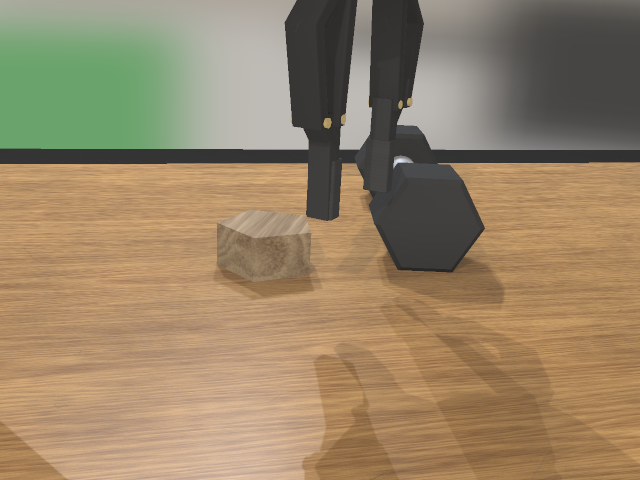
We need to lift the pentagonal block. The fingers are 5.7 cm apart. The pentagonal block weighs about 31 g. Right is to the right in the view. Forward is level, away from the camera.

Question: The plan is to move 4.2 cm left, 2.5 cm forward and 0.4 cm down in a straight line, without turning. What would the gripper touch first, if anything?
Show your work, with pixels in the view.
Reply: Path of the gripper's tip: (351, 202) to (275, 193)
Height above the table: 5.1 cm to 4.7 cm
Nothing is in the way.
Answer: Nothing
